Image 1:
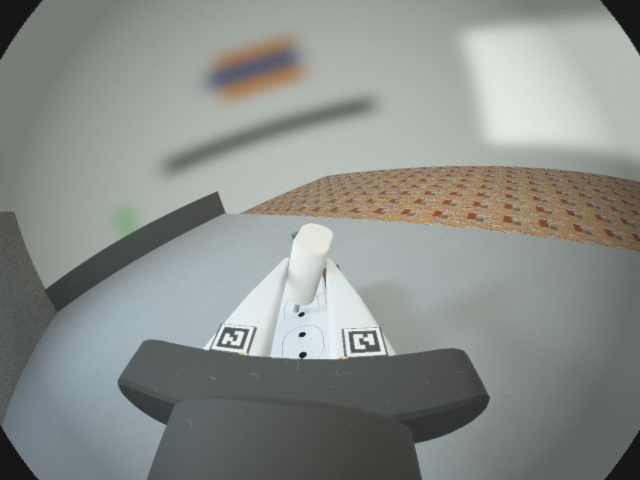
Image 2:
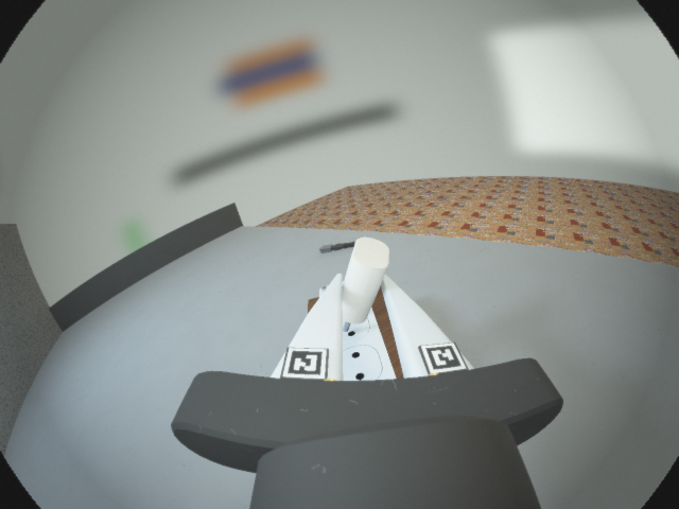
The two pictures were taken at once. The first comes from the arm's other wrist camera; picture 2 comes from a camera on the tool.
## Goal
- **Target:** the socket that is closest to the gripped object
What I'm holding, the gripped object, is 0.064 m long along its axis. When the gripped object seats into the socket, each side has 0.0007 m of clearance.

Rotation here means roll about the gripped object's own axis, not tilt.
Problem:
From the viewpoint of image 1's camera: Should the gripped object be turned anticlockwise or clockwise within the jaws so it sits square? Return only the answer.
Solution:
Anticlockwise
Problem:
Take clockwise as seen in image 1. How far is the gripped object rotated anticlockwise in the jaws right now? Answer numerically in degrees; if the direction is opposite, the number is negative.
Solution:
-12
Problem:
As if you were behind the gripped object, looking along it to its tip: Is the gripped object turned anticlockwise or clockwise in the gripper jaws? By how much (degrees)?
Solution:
12 deg clockwise
